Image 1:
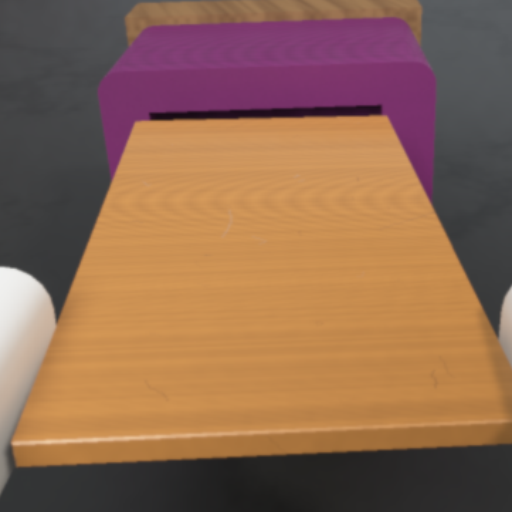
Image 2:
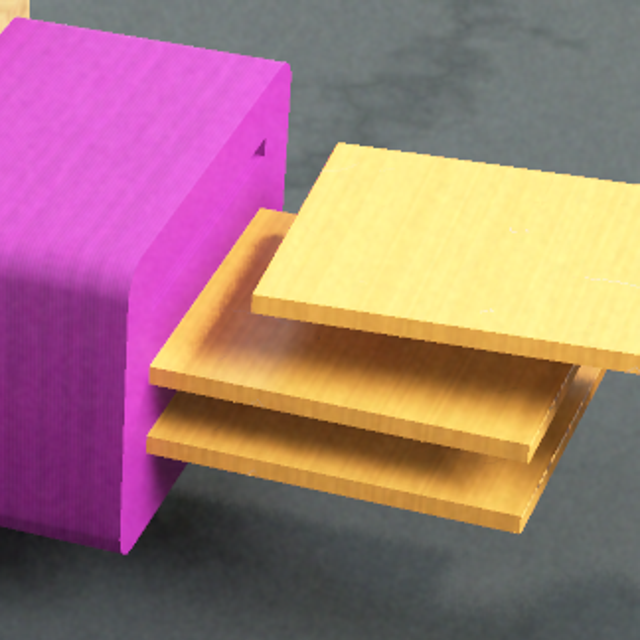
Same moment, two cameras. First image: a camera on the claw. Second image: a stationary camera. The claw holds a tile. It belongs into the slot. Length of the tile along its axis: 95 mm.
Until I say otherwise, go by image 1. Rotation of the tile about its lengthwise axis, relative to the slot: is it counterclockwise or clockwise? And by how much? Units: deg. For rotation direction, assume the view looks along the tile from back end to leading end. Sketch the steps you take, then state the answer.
Across its leading end, its midline runs from [136, 128] to [386, 122]
Matched to the slot, that would run from [136, 132] to [386, 118]
So it's rolled about 2° clockwise
Final answer: Clockwise, 2°
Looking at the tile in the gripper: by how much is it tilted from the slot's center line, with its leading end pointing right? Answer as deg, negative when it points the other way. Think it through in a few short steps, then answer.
Leading end at [262, 125]
50 mm back along its center line: [268, 236]
If it were straight, that would be at [245, 238]
The difference has a component of 22.3 px right
At about 6.9 px/mm, that's 22.3 / 6.9 = 3.2 mm
Its back end leans asin(3.2 / 50) = 4° that way, so its leading end points left
Final answer: -4
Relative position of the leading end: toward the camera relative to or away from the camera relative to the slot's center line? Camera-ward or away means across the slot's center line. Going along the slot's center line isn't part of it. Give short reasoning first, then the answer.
Image 1: leading end at [262, 125], slot at [265, 116]
Image 2: leading end at [295, 224], slot at [210, 223]
Let g be the gap along the axis, d the offset away from image 1's camera, and s the offset to the right in image 1
s ≈ -0.4 mm
In image 1 it looks 1.9 mm out along the axis: 0.32 g + 0.95 d = 1.9
In image 2 it looks 12.3 mm out along the axis: 0.96 g + 0.09 d + 0.25 s = 12.3
Solving: g = 13.1 mm, d = -2.4 mm
Final answer: Toward
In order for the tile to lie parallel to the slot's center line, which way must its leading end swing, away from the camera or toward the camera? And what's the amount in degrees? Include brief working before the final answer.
Leading end at [262, 125]
50 mm back along its center line: [268, 236]
If it were straight, that would be at [245, 238]
The difference has a component of 5.1 px toward the camera
At about 6.15 px/mm, that's 5.1 / 6.15 = 0.8 mm
Its back end leans asin(0.8 / 50) = 1° that way, so its leading end points away from the camera
Final answer: Toward, 1°
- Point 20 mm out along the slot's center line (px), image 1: [261, 148]
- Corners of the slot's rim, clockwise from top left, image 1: [148, 112], [382, 104], [382, 119], [150, 127]
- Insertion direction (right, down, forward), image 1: [0.00, -0.46, 0.89]
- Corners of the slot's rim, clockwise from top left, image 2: [265, 137], [264, 156], [151, 314], [152, 294]
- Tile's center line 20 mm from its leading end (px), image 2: [429, 244]
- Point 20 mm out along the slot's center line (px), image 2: [339, 247]
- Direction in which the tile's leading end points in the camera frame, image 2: [-0.92, -0.20, 0.34]
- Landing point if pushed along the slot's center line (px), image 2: [211, 209]
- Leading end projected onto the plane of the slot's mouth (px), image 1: [265, 105]
